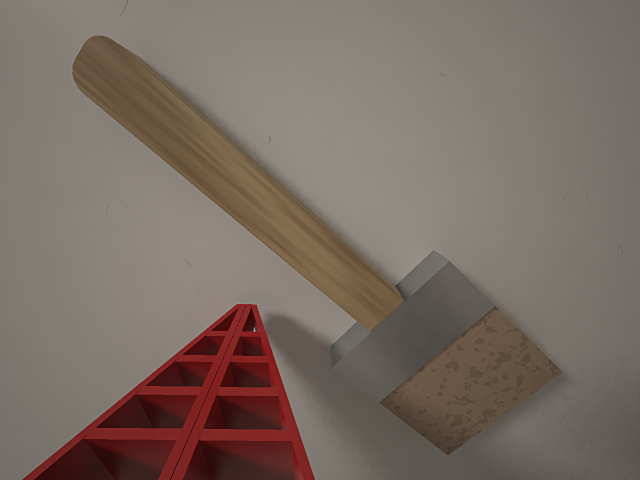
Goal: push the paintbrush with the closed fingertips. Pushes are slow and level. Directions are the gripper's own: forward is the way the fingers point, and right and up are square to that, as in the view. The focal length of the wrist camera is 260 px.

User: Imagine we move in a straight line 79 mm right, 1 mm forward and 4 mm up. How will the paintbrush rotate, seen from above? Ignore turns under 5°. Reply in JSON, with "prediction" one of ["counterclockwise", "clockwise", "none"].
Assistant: {"prediction": "none"}

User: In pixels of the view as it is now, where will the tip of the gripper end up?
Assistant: (445, 308)

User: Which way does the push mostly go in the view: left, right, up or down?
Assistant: right

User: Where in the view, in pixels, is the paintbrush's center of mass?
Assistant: (380, 305)

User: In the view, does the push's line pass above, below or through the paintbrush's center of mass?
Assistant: Through it

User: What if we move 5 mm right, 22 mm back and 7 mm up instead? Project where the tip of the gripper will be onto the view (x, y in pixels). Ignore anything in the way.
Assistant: (243, 347)

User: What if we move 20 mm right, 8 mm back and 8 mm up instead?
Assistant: (295, 314)

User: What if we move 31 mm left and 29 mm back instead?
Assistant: (119, 384)

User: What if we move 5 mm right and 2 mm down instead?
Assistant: (259, 317)
